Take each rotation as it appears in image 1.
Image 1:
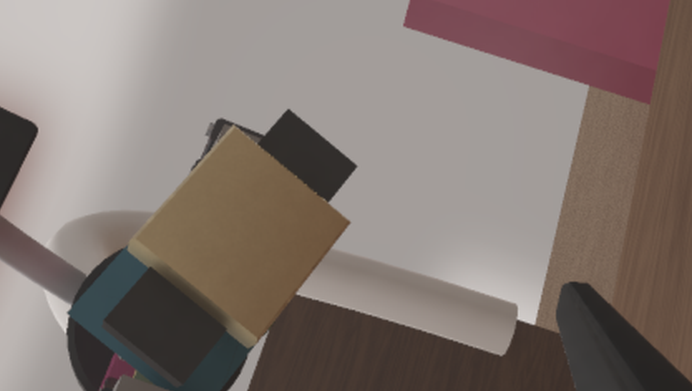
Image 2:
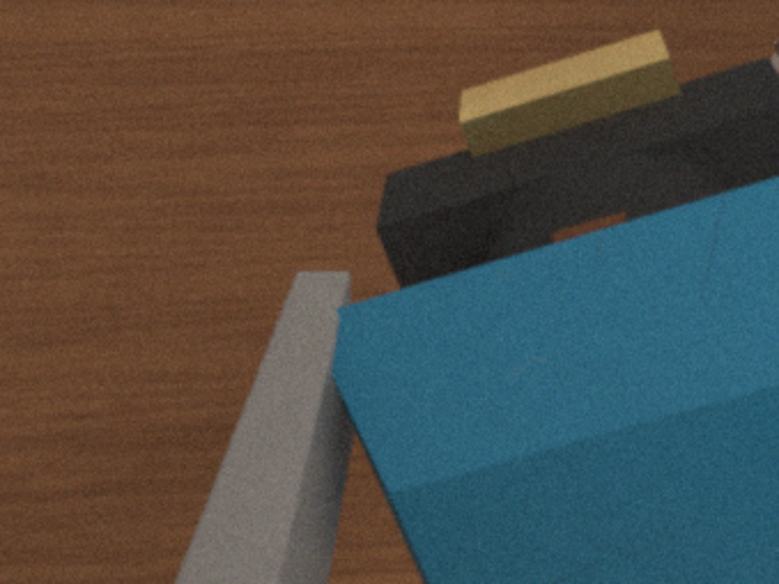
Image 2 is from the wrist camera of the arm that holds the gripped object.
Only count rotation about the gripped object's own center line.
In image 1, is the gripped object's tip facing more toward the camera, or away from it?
Toward
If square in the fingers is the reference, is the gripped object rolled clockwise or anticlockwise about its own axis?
Clockwise
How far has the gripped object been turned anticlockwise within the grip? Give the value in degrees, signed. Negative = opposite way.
-18.7
